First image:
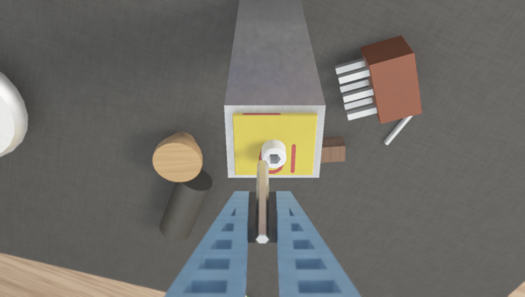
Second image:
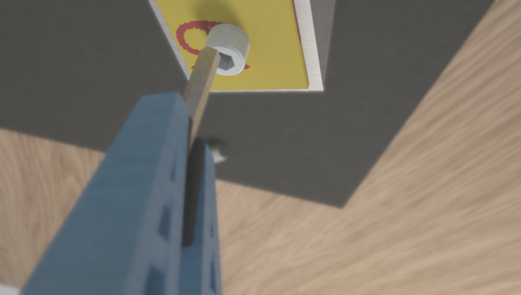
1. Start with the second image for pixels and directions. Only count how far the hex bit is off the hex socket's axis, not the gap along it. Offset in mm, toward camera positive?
2.7 mm
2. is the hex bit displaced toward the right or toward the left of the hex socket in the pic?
toward the left
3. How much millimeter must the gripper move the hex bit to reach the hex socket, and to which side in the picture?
2.4 mm to the right
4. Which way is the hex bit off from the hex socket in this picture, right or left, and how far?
Left, 2.4 mm
